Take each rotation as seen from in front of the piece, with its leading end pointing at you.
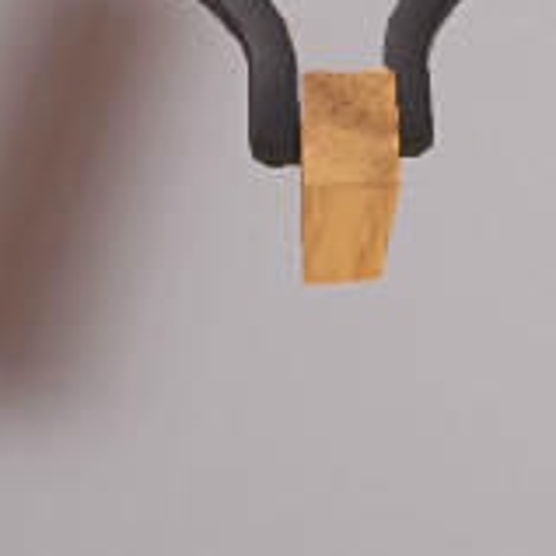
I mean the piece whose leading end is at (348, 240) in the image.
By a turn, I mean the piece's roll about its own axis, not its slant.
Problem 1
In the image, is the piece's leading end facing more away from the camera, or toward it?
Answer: toward
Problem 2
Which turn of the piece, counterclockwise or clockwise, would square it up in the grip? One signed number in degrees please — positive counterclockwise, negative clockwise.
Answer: 5
